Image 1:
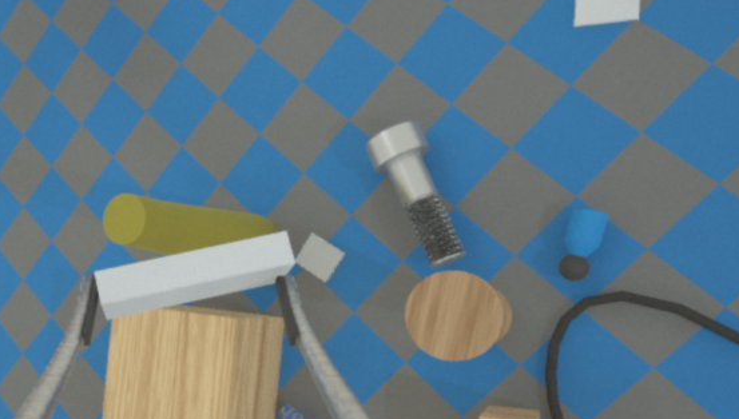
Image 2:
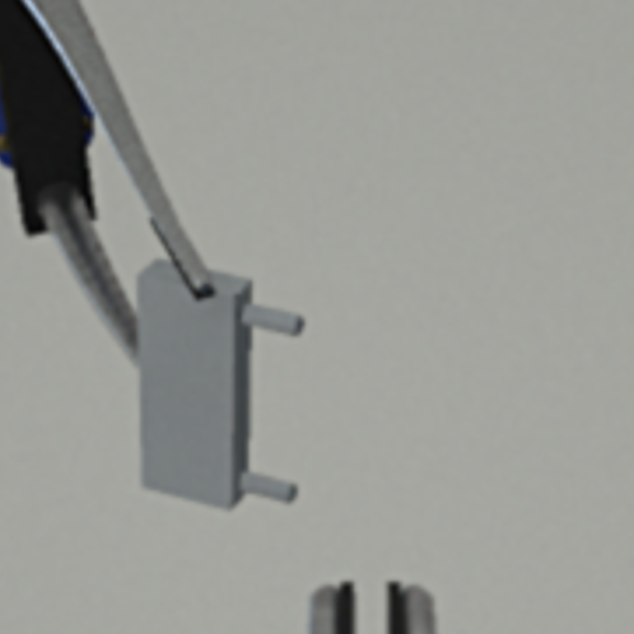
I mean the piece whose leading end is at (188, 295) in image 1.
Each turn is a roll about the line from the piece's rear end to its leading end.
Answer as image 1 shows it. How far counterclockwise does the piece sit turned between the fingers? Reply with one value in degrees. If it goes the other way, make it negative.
13
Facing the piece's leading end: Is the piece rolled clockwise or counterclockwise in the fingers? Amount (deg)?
clockwise, 13 degrees
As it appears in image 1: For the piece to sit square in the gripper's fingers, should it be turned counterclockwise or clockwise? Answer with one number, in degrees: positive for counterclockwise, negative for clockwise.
-13
